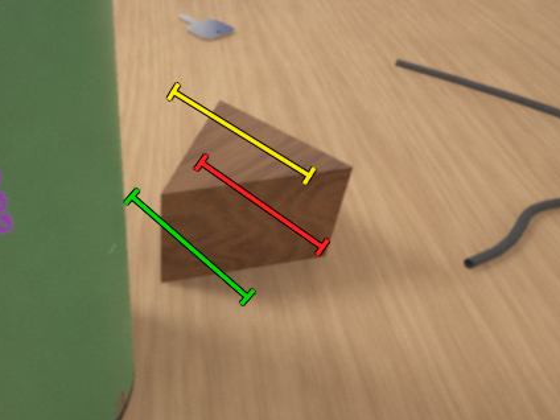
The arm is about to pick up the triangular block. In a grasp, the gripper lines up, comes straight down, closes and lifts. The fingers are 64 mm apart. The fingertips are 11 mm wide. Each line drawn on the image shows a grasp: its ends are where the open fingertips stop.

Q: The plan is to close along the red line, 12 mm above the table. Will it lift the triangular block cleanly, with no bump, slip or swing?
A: Yes.
